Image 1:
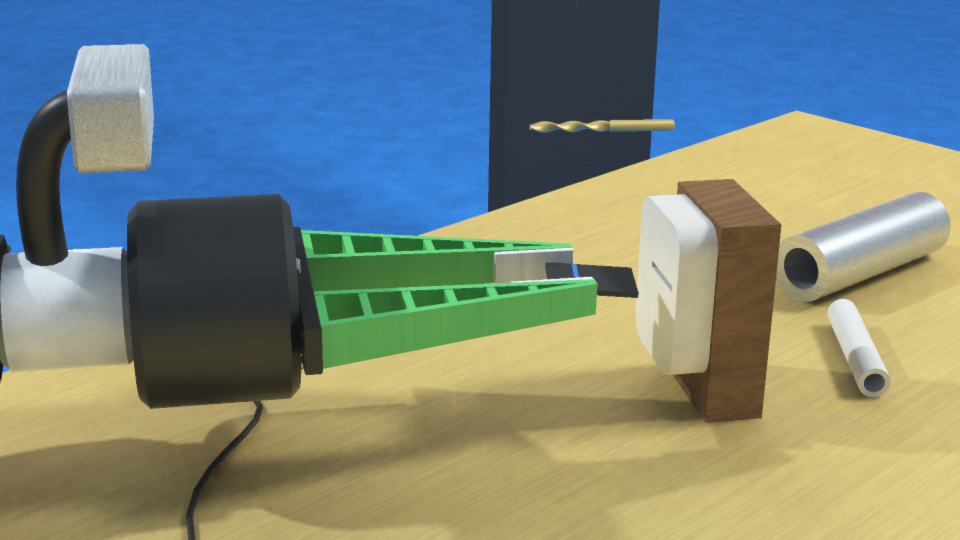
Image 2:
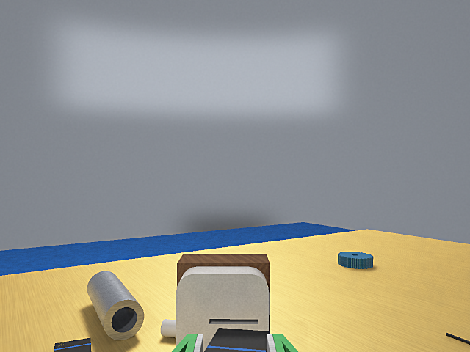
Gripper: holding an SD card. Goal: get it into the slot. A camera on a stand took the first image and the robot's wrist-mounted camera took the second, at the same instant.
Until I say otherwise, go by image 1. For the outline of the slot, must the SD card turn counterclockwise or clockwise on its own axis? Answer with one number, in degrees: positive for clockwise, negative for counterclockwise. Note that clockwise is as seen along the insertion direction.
0

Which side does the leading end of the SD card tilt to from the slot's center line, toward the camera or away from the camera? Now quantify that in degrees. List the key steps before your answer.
Leading end at (634, 282)
30 mm back along its center line: (552, 277)
If it were straight, that would be at (554, 287)
The difference has a component of 2.6 px away from the camera
At about 0.63 px/mm, that's 2.6 / 0.63 = 4.1 mm
Its tail end leans asin(4.1 / 30) = 8° that way, so its leading end points toward the camera
Final answer: Toward, 8°

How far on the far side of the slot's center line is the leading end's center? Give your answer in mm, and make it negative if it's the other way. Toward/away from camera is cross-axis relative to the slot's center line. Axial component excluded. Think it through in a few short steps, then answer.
Image 1: leading end at (634, 282), slot at (661, 275)
Image 2: leading end at (244, 331), slot at (233, 321)
Let g be the gap along the axis, d the offset away from image 1's camera, and s the offset downward in image 1
s ≈ 1.8 mm
In image 1 it looks 9.8 mm out along the axis: 0.95 g + 0.3 d = 9.8
In image 2 it looks 4.9 mm across the axis (right is positive): -0.91 d + 0.41 s = 4.9
Solving: g = 11.8 mm, d = -4.6 mm
Final answer: -4.6

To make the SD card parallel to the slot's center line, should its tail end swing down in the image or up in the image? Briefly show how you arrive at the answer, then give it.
Leading end at (634, 282)
30 mm back along its center line: (552, 277)
If it were straight, that would be at (554, 287)
The difference has a component of 10.3 px up in the image
At about 2.77 px/mm, that's 10.3 / 2.77 = 3.7 mm
Its tail end leans asin(3.7 / 30) = 7° that way, so its leading end points down in the image
Final answer: Down
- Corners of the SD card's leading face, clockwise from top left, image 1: (631, 267), (639, 292), (638, 298), (630, 272)
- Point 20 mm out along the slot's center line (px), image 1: (609, 279)
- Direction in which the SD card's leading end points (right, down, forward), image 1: [1.00, 0.06, 0.04]
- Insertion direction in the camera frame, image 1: [0.98, -0.06, 0.18]
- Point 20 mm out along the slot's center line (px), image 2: (233, 340)
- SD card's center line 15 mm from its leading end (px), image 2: (238, 344)
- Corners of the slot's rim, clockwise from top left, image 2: (209, 319), (258, 319), (258, 324), (209, 324)
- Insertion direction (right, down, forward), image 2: [0.00, 0.00, 1.00]
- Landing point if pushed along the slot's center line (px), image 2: (243, 321)
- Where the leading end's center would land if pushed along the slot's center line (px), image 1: (665, 280)

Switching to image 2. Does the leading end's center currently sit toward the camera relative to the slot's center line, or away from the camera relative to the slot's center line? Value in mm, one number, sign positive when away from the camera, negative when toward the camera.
-0.1
